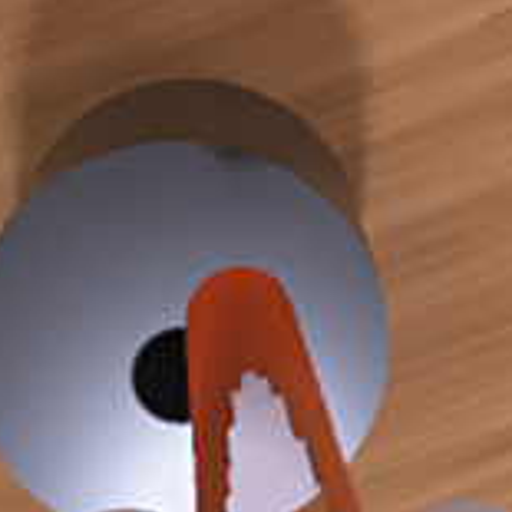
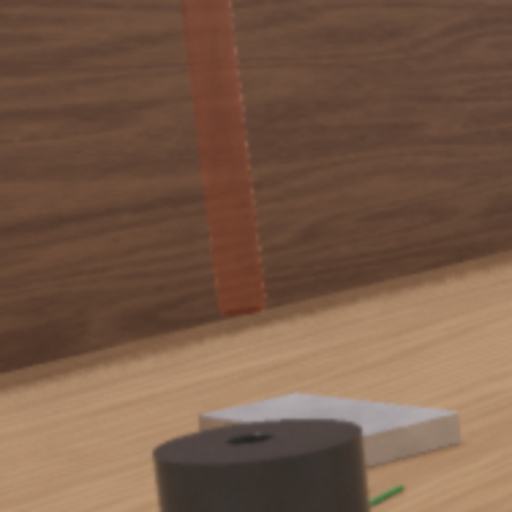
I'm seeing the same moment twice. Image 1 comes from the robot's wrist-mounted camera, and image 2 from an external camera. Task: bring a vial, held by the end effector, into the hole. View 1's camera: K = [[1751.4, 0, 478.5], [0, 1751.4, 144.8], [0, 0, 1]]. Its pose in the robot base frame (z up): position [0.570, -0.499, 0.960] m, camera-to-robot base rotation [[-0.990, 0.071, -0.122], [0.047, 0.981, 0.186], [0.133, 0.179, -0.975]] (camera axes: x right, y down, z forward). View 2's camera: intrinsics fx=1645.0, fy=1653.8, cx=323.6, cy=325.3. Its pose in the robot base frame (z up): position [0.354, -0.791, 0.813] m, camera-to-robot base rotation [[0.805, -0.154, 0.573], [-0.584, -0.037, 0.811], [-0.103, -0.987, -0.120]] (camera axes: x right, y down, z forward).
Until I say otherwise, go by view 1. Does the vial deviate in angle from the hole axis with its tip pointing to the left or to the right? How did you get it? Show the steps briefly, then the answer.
Tip at [239, 317]
50 mm back along its center line: [264, 446]
If it were straight, that would be at [238, 481]
The difference has a component of 23.1 px to the right
At about 12.05 px/mm, that's 23.1 / 12.05 = 1.9 mm
Its tail end leans asin(1.9 / 50) = 2° that way, so its tip points to the left
Answer: left
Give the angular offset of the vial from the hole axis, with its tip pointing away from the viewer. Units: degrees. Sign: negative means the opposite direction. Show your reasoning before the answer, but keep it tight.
If it were straight, the vial would be seen about 16° from end-on
It's seen about 13° from end-on
Its tail end leans 16 - 13 = 3° toward the viewer, so its tip points away from the viewer
Answer: 3
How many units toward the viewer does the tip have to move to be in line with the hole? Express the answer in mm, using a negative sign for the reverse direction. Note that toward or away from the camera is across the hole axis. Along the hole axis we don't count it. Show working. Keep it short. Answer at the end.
View 1: tip at [239, 317], hole at [182, 376]
View 2: tip at [243, 311], hole at [249, 438]
Let g be the gap along the axis, d the offset away from view 1's camera, and s the offset to the right in view 1
s ≈ 6.3 mm
In view 1 it looks -7.0 mm out along the axis: 0.31 g + 0.95 d - 0.04 s = -7.0
In view 2 it looks 31.6 mm out along the axis: 0.98 g + 0.17 d - 0.08 s = 31.6
Solving: g = 36.0 mm, d = -18.9 mm
Answer: -18.9
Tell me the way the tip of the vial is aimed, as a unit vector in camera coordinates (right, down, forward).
[-0.18, -0.12, 0.98]
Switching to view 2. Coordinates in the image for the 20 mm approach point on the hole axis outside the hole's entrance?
[240, 364]
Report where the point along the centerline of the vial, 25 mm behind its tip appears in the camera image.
[231, 212]
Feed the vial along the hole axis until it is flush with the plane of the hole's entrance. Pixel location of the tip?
[258, 451]
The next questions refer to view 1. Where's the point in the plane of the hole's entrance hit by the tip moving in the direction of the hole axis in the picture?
[239, 242]
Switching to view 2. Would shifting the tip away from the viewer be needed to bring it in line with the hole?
yes
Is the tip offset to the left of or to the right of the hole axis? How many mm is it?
2.0 mm right
